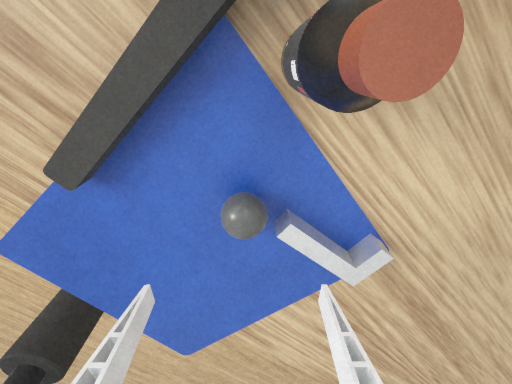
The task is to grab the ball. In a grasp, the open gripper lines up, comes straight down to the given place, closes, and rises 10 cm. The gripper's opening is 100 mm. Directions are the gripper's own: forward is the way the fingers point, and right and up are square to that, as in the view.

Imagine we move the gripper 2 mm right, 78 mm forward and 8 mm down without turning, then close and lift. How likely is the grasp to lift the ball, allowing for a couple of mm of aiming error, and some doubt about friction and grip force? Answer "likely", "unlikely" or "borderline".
borderline

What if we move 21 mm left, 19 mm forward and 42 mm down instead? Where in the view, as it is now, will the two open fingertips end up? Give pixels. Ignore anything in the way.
[146, 308] and [278, 308]

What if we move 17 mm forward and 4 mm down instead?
[163, 275] and [312, 275]

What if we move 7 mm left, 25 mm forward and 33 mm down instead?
[165, 294] and [296, 294]

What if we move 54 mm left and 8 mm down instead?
[66, 302] and [230, 301]

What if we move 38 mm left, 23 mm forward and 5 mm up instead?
[108, 258] and [256, 259]

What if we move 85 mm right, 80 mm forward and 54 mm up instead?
[285, 160] and [409, 161]

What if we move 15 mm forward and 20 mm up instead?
[155, 249] and [318, 249]
